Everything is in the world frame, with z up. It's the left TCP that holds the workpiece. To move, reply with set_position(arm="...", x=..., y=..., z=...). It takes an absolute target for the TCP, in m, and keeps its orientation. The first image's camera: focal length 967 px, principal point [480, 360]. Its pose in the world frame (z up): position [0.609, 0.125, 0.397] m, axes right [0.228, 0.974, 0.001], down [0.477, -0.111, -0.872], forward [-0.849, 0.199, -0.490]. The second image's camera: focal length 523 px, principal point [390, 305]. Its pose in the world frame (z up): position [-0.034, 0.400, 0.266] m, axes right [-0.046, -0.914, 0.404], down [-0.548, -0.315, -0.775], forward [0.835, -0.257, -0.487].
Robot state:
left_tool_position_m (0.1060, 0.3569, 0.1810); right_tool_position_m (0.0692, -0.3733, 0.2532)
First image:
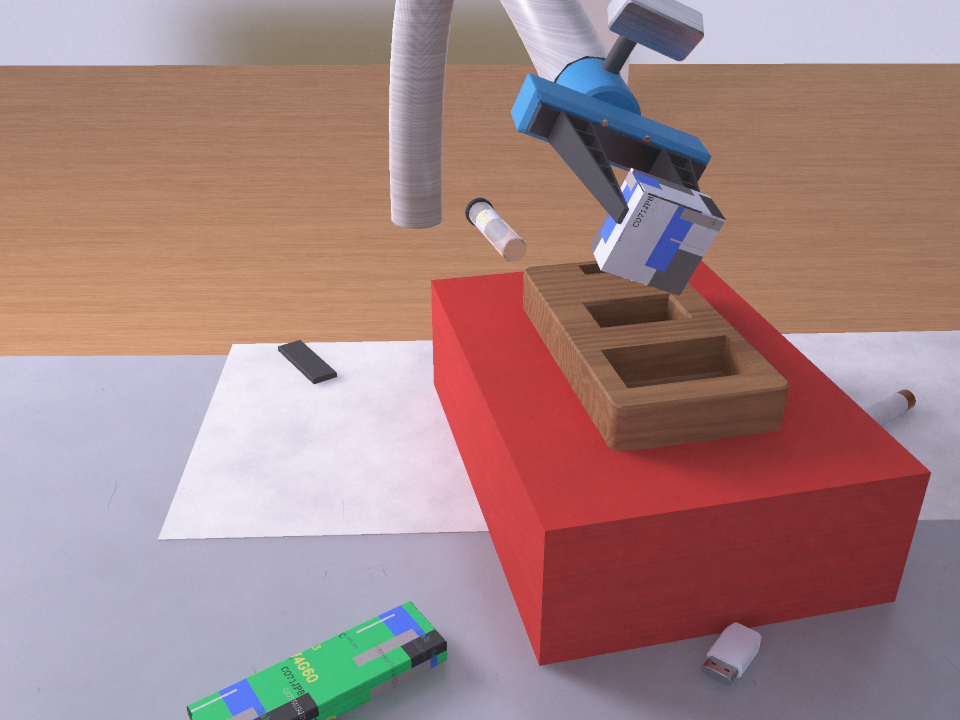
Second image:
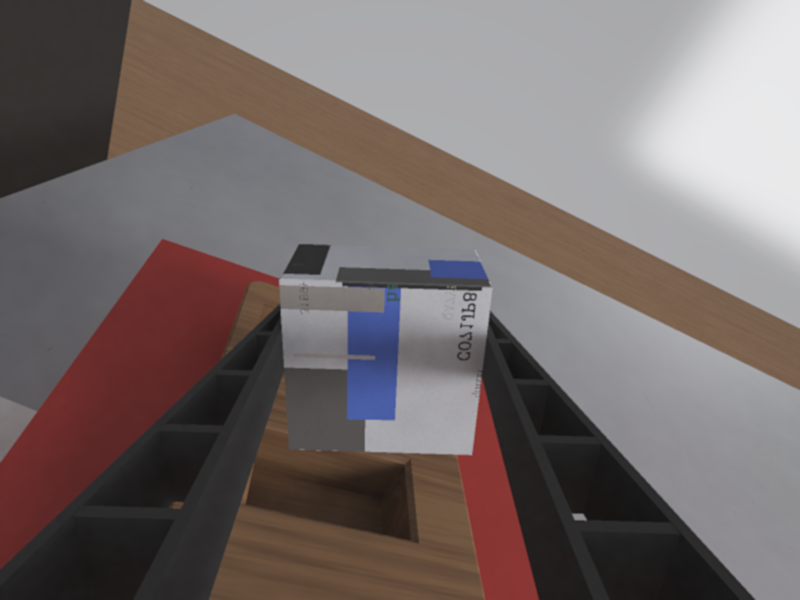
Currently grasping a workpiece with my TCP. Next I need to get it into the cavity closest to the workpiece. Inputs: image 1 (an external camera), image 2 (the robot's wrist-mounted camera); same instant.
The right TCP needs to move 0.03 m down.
set_position(arm="right", x=0.0692, y=-0.3733, z=0.2232)
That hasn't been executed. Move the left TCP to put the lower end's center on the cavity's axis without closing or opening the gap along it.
set_position(arm="left", x=0.1034, y=0.3620, z=0.1810)
